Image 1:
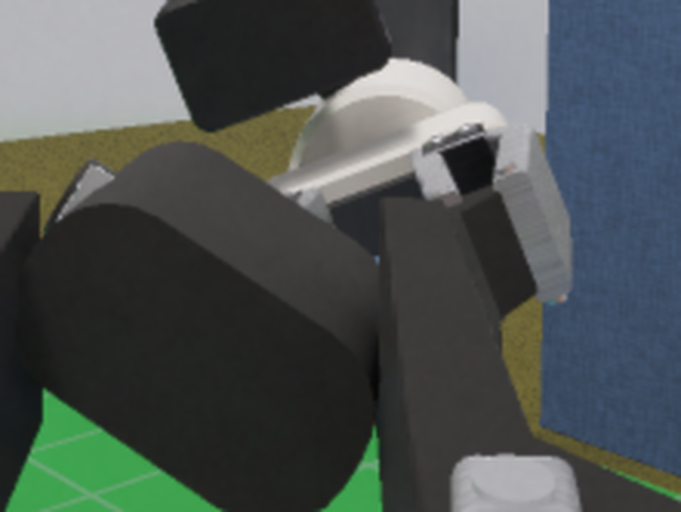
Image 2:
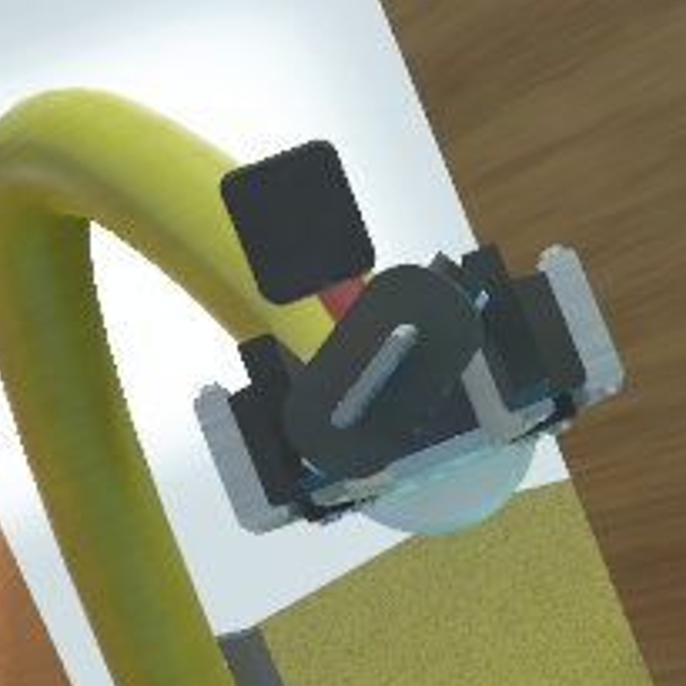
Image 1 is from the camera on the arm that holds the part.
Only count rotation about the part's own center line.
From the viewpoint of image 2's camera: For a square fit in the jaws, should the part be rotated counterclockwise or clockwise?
clockwise

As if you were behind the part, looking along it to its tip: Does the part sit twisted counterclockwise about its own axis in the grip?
no

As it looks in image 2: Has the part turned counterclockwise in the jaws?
yes

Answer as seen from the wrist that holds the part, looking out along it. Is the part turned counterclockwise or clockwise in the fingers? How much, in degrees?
clockwise, 31.4°
